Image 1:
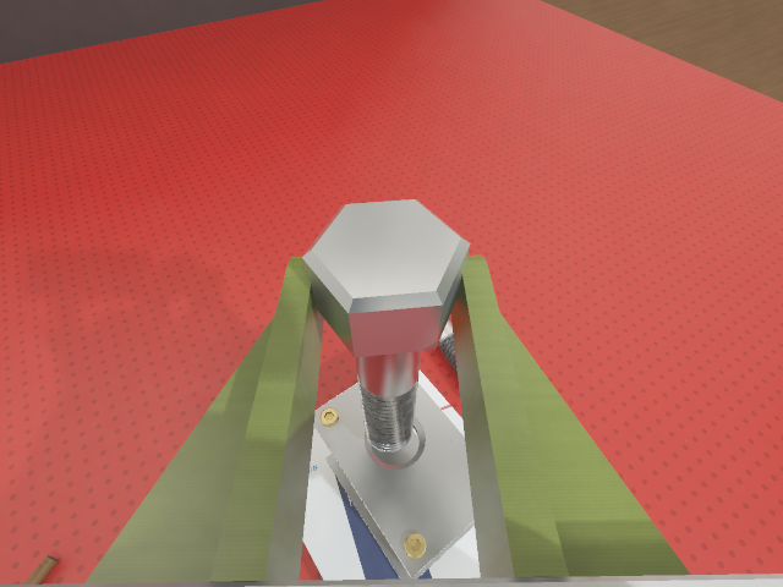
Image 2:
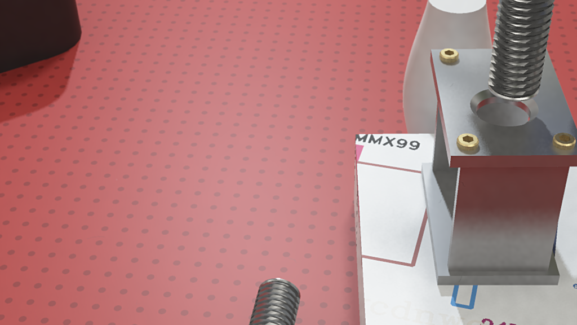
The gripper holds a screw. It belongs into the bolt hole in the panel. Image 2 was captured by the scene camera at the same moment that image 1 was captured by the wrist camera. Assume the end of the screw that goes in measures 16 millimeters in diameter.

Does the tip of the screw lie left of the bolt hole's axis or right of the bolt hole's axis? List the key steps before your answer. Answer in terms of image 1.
Lower end at (388, 429), bolt hole at (394, 437)
Gap along the axis ≈ 7.8 mm
Pushed straight in, it lands at (388, 437)
Its miss has a component of 6.2 px left
Scale that way ≈ 2.91 px/mm
Offset = 6.2 / 2.91 = 2.1 mm
=> Left
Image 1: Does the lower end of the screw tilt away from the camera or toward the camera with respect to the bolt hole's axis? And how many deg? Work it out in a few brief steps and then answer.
Lower end at (388, 429)
50 mm back along its center line: (388, 352)
If it were straight, that would be at (388, 352)
The difference has a component of 0.0 px toward the camera
At about 3.73 px/mm, that's 0.0 / 3.73 = 0.0 mm
Its tail end leans asin(0.0 / 50) = 0° that way
=> 0°
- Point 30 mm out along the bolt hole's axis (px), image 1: (395, 401)
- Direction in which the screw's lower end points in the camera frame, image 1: [0.00, 0.62, 0.79]
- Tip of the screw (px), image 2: (513, 88)
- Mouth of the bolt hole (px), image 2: (504, 106)
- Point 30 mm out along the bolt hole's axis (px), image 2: (516, 22)
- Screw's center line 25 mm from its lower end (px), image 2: (524, 15)
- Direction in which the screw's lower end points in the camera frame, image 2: [0.03, 0.78, 0.62]
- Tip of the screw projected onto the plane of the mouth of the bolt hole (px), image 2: (510, 109)
